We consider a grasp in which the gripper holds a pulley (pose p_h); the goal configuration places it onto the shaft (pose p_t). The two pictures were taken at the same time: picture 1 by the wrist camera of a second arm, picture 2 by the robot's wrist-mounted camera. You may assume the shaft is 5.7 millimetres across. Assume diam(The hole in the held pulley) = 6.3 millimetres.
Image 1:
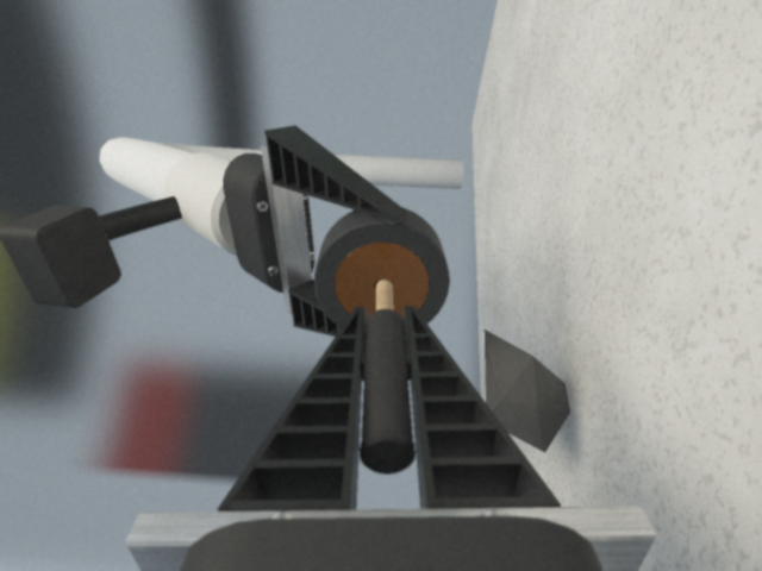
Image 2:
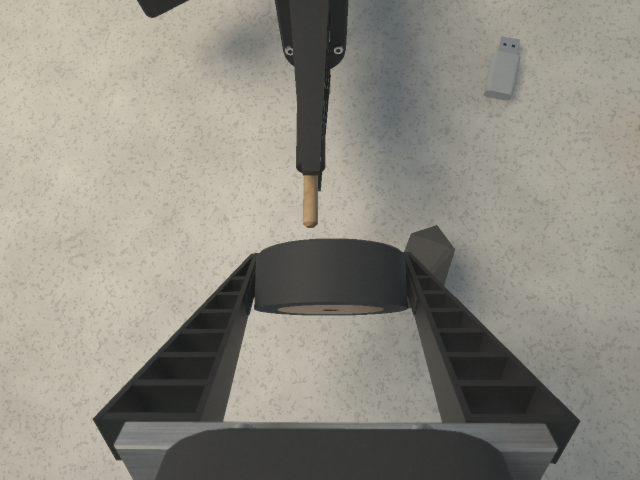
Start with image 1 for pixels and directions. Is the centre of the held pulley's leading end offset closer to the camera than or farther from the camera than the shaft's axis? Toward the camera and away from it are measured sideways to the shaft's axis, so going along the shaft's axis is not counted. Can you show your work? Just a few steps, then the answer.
Image 1: leading end at (381,286), shaft at (384,285)
Image 2: leading end at (330,257), shaft at (310,226)
Let g be the gap along the axis, d the offset away from image 1's camera, and s the offset to the right in image 1
s ≈ -0.9 mm
In image 1 it looks -0.3 mm out along the axis: 0.5 g - 0.87 d - 0.01 s = -0.3
In image 2 it looks 11.3 mm out along the axis: 0.95 g - 0.02 d + 0.3 s = 11.3
Solving: g = 12.3 mm, d = 7.4 mm
So: Farther
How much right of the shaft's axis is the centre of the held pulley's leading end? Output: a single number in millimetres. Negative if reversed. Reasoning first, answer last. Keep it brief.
Leading end at (381,286), shaft at (384,285)
Gap along the axis ≈ 12.3 mm
Pushed straight on, it lands at (382,302)
Its miss has a component of 2.5 px left
Scale that way ≈ 2.73 px/mm
Offset = 2.5 / 2.73 = 0.9 mm
So: -0.9
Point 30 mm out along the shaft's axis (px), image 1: (383,249)
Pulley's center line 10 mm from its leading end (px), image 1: (381,274)
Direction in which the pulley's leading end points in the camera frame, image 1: [0.00, 0.51, -0.86]
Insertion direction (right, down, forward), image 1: [0.00, 0.51, -0.86]
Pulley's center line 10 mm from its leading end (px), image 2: (330,284)
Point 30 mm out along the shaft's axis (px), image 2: (310,306)
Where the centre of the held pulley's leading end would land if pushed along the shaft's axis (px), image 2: (329,225)
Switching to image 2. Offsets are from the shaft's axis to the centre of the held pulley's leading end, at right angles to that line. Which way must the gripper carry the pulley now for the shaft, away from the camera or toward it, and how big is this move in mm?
Away from the camera, 1.2 mm.
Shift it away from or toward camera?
Away
